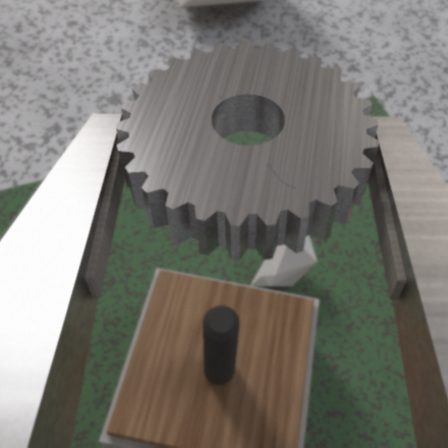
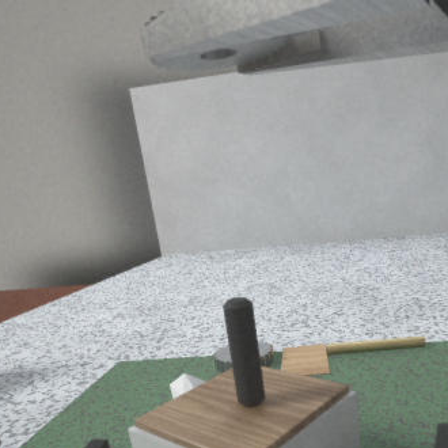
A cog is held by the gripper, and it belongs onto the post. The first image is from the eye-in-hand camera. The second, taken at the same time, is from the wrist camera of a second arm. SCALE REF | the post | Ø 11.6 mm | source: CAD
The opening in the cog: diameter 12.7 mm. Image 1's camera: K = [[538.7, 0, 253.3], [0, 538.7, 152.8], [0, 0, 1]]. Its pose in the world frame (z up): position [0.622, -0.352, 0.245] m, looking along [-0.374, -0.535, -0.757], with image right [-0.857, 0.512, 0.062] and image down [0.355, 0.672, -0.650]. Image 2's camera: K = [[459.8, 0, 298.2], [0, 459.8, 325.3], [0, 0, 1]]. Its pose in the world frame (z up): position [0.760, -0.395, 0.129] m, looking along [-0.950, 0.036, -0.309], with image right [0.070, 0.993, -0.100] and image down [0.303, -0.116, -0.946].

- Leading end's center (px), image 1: (247, 155)
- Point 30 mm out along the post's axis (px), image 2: (225, 220)
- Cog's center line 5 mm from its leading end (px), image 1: (247, 136)
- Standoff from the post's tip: 83.7 mm
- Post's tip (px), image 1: (221, 320)
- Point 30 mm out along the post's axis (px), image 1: (223, 273)
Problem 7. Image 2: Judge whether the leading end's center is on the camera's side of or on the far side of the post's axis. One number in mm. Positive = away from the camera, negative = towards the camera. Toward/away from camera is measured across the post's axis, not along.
0.4
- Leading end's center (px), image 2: (218, 54)
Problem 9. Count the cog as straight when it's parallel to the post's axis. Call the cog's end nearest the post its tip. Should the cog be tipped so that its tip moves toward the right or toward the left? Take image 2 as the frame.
Its tip should move toward the left.
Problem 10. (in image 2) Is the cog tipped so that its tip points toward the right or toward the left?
Its tip points toward the right.
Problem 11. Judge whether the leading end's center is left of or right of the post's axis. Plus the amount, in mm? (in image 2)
5.8 mm right
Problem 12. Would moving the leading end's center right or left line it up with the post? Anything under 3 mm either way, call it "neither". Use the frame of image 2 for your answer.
Left
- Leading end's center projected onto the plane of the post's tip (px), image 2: (251, 297)
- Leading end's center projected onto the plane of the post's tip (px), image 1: (232, 335)
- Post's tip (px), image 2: (237, 299)
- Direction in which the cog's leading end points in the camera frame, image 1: [-0.02, 0.68, 0.74]
